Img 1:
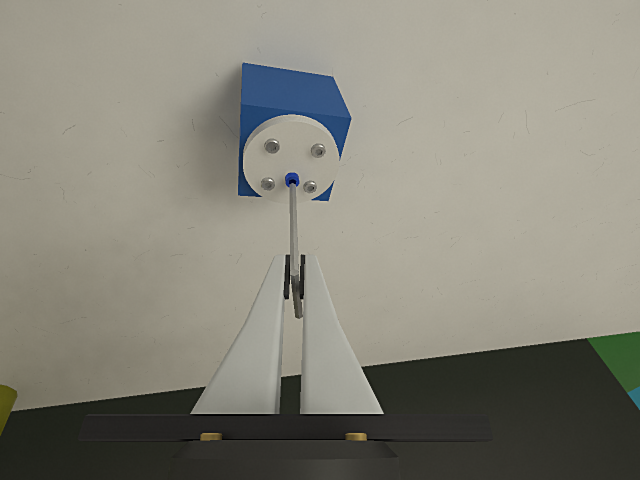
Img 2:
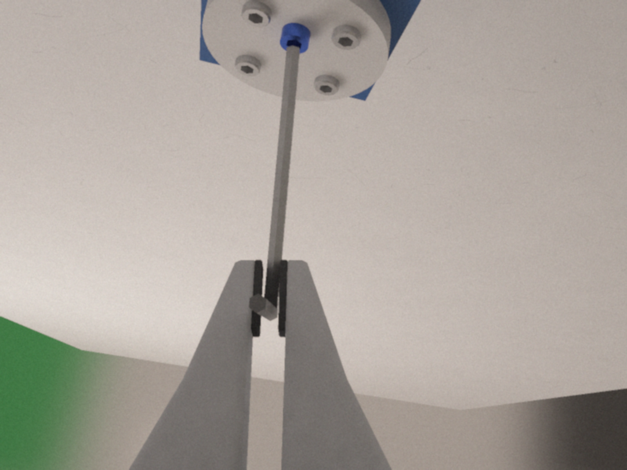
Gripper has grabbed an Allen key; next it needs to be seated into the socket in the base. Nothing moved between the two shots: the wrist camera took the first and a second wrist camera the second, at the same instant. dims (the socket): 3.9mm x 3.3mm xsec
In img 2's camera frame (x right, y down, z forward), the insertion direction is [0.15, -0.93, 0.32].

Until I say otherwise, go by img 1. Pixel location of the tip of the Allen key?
(292, 185)
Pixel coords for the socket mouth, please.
(292, 182)
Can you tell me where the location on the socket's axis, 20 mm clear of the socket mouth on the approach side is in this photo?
(296, 210)
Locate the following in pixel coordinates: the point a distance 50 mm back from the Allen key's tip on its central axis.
(294, 258)
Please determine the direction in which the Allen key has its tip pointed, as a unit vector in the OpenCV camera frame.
[-0.07, -0.63, 0.77]
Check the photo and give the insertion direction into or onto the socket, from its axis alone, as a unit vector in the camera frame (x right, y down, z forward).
[-0.15, -0.72, 0.68]
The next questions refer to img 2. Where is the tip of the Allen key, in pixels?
(293, 48)
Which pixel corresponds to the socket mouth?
(294, 44)
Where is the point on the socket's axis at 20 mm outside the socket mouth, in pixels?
(279, 122)
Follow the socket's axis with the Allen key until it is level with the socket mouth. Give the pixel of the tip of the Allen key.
(294, 42)
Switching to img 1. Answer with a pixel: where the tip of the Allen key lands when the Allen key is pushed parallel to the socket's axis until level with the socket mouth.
(292, 183)
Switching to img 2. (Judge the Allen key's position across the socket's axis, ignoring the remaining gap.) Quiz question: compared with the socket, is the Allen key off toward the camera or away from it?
Toward it
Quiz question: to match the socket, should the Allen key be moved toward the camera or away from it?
Away from it
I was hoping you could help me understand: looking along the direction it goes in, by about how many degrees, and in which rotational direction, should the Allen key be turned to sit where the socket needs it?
12° clockwise
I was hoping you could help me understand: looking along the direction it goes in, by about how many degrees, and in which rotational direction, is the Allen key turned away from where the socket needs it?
12° counterclockwise
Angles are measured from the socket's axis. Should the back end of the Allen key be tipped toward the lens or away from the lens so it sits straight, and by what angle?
Toward the lens, 7°
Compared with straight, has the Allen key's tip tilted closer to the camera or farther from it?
Closer to the camera.
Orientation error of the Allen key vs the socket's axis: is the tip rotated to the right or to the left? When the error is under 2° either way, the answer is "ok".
Left
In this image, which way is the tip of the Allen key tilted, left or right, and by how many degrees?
Left, 5 degrees
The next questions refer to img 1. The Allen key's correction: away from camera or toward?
Toward the camera.
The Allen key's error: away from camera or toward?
Away from the camera.
